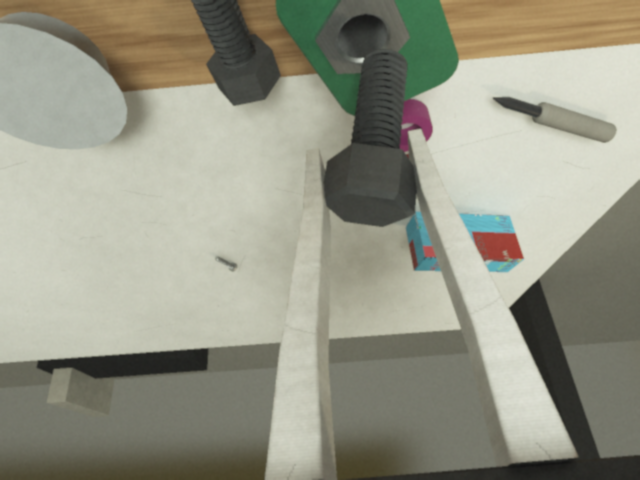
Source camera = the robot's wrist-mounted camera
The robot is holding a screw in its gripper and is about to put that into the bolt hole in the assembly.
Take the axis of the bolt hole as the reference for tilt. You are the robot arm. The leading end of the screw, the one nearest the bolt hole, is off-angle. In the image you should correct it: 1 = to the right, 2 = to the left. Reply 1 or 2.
2
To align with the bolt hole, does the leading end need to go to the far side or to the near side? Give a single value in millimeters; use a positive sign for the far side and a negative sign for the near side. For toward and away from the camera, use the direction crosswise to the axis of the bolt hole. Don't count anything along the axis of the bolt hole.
-8.0
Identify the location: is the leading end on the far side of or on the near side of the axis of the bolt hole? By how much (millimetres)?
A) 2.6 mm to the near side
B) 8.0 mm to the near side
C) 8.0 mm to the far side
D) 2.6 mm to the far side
C
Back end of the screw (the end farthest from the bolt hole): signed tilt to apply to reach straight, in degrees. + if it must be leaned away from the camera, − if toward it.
-7°
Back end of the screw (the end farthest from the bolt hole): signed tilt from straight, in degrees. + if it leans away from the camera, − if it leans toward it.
7°
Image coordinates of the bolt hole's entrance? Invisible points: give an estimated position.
(362, 39)
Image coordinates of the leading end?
(384, 64)
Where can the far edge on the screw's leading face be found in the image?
(387, 78)
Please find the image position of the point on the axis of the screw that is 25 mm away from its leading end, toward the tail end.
(377, 126)
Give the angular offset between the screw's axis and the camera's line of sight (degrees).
49°
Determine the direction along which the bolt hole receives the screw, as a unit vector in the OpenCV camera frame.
[-0.07, -0.87, 0.49]
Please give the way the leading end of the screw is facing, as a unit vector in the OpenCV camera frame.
[0.14, -0.94, 0.32]
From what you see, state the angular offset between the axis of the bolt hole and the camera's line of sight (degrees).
37°
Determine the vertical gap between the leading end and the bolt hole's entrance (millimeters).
5.4 mm
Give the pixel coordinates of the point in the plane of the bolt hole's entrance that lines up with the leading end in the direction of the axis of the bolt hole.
(382, 54)
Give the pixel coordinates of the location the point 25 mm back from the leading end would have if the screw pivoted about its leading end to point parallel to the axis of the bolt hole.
(396, 118)
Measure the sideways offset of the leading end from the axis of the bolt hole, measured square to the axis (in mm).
9.7 mm
